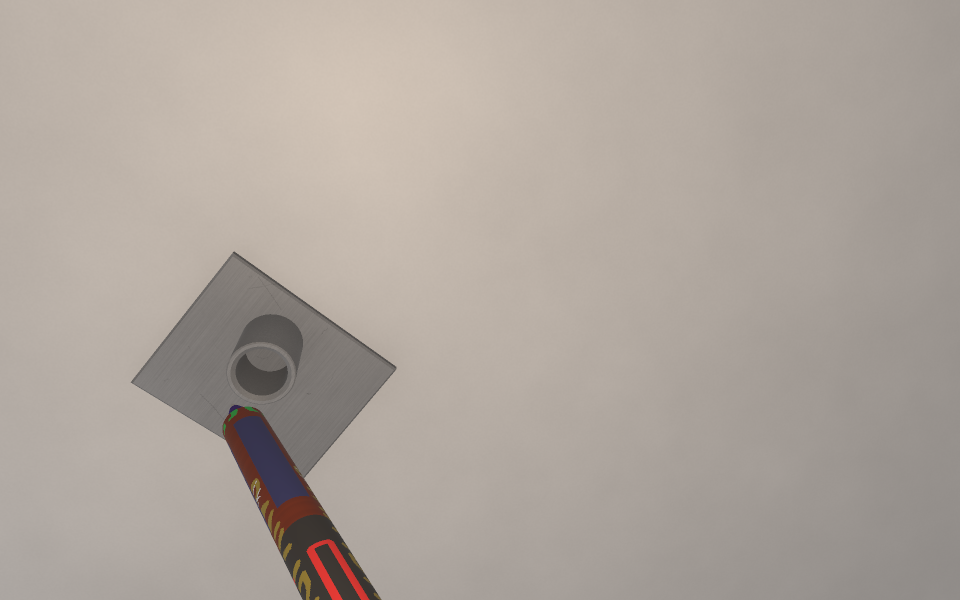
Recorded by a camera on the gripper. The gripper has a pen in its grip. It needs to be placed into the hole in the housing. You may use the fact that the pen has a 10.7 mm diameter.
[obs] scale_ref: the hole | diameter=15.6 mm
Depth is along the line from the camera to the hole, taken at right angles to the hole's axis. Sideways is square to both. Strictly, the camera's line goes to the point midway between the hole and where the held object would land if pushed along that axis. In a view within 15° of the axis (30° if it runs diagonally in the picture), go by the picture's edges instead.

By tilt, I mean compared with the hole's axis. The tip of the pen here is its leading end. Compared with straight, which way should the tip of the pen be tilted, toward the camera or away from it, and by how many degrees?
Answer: Toward the camera, 9.2°
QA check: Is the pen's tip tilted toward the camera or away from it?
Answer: The tip is tilted 9.2° away from the camera.
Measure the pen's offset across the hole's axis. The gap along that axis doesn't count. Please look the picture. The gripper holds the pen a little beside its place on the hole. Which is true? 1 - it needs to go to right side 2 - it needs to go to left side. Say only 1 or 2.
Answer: 1
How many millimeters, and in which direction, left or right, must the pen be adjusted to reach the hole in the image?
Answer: 4.4 mm, right
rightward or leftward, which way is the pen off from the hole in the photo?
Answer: leftward
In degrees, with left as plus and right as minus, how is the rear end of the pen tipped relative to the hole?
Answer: -18.9°
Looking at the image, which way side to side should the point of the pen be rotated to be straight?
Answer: Right
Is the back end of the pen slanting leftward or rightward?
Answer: It slants rightward.
